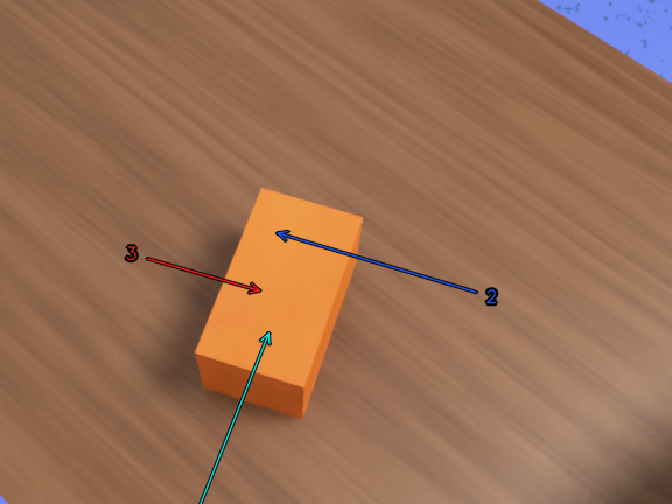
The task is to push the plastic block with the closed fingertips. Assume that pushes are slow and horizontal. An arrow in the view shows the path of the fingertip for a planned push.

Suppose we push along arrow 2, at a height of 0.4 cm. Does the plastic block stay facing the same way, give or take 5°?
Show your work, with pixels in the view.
The push goes from (476, 292) to (277, 233).
In the view, it goes mostly left.
The center of mass is at (282, 303). Projected to the push's height, it's at (282, 316).
The push's line passes above the center of mass.
Pushing left, above the center of mass, turns it counterclockwise.
Answer: No
